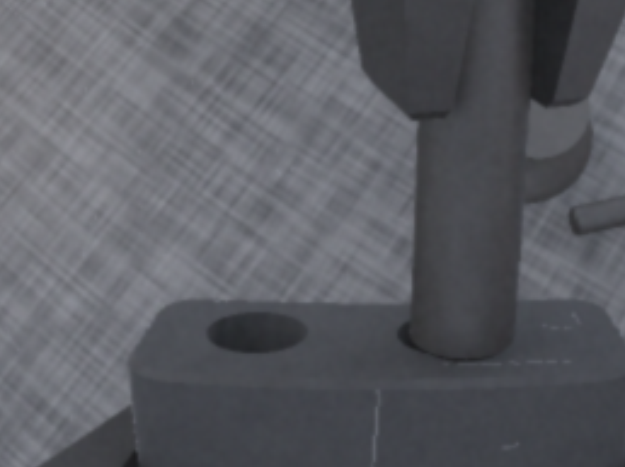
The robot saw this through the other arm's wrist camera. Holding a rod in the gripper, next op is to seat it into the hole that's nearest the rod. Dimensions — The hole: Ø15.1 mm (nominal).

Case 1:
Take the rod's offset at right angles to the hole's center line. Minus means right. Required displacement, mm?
2.0 mm
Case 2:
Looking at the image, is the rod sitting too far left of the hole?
No
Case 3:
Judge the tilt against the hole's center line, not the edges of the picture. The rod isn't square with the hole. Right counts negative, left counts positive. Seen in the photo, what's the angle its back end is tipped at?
-2°
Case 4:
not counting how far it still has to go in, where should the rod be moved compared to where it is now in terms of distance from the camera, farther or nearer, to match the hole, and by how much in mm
farther, 3.6 mm
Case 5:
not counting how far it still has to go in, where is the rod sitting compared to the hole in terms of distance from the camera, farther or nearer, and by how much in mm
nearer, 3.6 mm
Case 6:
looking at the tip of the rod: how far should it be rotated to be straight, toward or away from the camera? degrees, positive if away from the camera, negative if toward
-3°
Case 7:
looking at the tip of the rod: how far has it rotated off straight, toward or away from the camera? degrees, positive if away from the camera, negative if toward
+3°
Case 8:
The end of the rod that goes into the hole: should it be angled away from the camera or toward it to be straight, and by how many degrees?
Toward the camera, 3°
